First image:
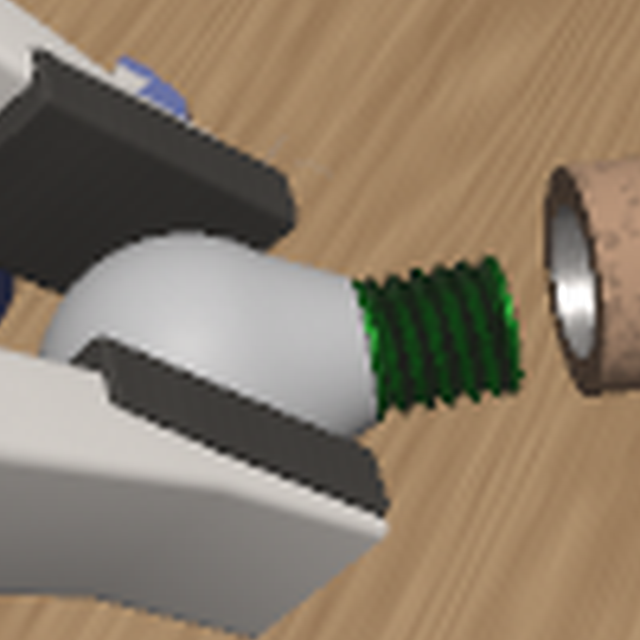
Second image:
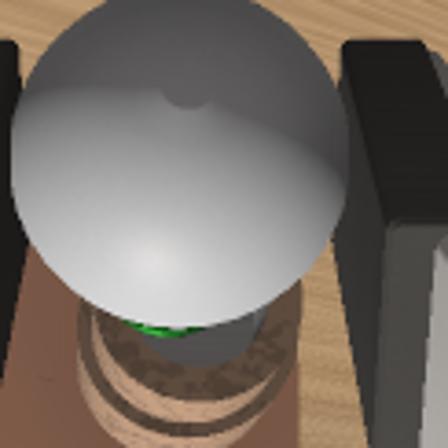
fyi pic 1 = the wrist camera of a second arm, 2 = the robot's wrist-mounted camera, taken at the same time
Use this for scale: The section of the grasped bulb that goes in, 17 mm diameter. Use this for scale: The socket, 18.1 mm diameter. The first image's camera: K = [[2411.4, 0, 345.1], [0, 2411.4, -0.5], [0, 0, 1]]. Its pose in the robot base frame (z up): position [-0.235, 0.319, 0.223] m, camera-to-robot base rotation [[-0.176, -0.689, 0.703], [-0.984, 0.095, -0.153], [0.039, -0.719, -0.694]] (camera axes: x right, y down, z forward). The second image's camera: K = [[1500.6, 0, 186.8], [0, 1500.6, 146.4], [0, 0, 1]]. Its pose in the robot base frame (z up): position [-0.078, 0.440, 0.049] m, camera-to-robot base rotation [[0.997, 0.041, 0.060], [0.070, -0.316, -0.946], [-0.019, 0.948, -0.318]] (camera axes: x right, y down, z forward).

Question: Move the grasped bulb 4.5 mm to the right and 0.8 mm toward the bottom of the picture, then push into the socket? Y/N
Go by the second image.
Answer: No. Swing the grasped bulb's rear end 4° toward the bottom of the picture, pivoting on its leading end. Then make that move, and slide it straight in.

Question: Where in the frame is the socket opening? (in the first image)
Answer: (572, 280)

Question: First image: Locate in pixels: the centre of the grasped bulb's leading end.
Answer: (506, 323)

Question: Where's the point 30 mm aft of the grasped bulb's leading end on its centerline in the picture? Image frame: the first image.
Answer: (249, 372)

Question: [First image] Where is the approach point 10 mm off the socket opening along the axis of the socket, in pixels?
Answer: (489, 290)

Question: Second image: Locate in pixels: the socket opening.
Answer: (198, 296)

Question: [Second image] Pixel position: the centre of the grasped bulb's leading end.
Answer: (167, 273)

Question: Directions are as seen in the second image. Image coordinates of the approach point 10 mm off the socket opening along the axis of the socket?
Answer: (204, 278)

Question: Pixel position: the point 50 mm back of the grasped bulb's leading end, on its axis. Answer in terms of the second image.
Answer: (185, 103)

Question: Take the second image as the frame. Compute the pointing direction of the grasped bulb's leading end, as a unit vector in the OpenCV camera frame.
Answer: [-0.05, 0.39, 0.92]

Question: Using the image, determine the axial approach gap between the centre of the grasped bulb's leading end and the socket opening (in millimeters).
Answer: 8.9 mm

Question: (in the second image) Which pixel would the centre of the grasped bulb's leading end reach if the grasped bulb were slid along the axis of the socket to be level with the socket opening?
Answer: (163, 289)

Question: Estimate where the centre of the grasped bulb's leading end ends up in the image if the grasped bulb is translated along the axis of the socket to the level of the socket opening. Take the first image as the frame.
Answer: (581, 315)

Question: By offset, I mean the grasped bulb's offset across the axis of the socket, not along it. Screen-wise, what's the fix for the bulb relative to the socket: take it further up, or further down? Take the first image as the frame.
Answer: Take it further up on the screen.

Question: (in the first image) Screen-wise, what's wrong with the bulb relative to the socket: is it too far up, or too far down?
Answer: It's too far down on the screen.
